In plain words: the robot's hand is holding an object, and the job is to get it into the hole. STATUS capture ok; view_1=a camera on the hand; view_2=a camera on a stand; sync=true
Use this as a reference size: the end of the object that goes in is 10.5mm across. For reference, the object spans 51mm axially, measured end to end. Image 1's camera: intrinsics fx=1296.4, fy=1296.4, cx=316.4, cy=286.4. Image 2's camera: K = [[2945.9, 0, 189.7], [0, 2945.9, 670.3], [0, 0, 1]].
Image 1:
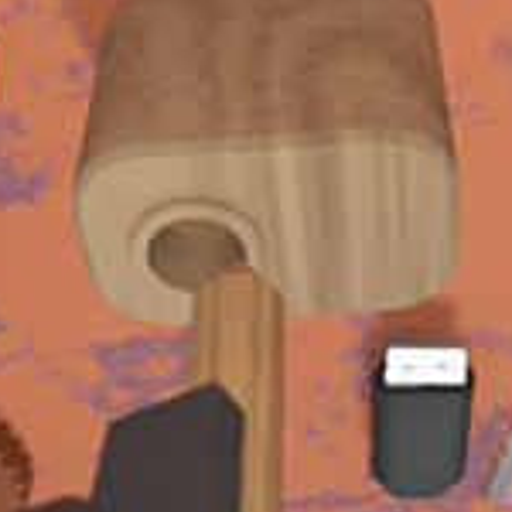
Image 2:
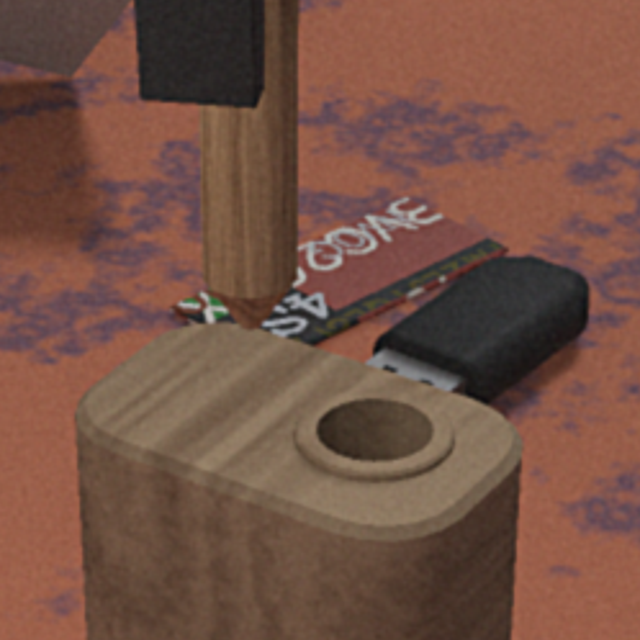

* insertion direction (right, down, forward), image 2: [0.02, 0.80, 0.60]
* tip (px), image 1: (240, 269)
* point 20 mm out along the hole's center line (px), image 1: (188, 364)

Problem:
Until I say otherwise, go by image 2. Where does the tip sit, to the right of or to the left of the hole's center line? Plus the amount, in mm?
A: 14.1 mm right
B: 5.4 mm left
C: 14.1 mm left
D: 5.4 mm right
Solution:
C

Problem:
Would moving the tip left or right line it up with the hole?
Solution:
right
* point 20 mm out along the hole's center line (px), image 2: (378, 278)
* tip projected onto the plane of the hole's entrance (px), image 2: (251, 463)
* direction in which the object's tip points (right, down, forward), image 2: [0.02, 0.80, 0.60]

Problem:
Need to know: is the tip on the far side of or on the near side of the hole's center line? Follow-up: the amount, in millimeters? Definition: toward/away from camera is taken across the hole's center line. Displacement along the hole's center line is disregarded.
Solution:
near side, 7.1 mm

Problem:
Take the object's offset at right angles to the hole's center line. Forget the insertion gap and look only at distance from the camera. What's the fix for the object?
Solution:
Move it away from the camera.
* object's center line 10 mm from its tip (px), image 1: (237, 329)
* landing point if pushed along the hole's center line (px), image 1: (244, 173)
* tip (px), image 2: (250, 324)
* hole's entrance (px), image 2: (374, 429)
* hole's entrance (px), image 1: (197, 256)
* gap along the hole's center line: 18.3 mm
